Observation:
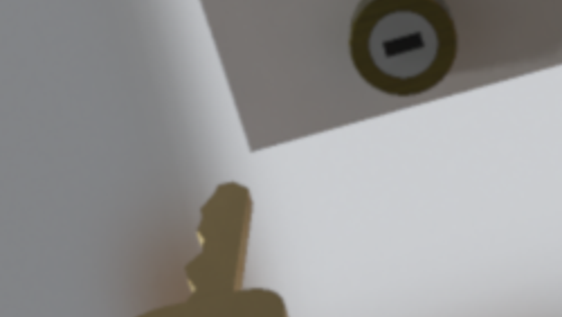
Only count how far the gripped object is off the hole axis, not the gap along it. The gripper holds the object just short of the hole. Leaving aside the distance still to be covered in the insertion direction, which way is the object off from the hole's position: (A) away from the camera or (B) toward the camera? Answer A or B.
A

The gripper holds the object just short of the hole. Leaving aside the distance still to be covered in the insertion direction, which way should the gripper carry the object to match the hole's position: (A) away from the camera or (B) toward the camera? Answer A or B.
B

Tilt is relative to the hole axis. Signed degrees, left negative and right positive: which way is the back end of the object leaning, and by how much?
+3°

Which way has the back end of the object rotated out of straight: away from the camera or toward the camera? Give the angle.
Away from the camera, 7°

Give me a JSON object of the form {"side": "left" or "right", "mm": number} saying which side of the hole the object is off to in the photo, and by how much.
{"side": "left", "mm": 25.1}

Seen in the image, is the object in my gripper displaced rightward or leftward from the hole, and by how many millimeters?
Leftward, 25.1 mm

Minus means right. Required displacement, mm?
-25.1 mm
